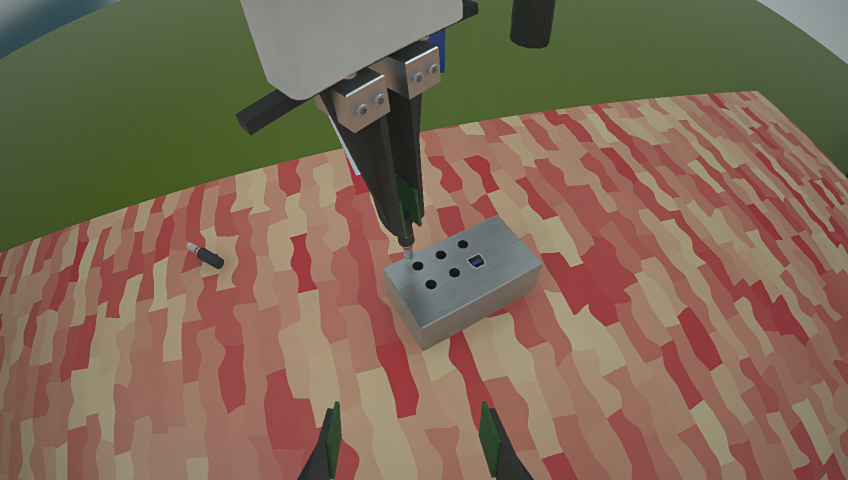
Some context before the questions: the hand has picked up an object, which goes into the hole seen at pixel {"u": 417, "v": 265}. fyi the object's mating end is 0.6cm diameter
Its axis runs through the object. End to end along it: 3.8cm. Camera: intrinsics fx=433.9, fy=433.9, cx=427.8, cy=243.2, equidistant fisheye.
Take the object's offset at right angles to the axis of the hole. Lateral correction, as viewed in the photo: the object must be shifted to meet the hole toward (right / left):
Right
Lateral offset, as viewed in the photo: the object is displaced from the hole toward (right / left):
Left
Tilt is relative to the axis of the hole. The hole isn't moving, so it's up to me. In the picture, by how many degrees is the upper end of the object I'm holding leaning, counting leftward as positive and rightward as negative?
4°
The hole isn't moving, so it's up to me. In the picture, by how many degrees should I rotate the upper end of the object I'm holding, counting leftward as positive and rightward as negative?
-4°
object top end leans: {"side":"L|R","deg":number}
{"side":"L","deg":4}
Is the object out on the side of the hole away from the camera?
Yes
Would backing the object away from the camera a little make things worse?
Yes
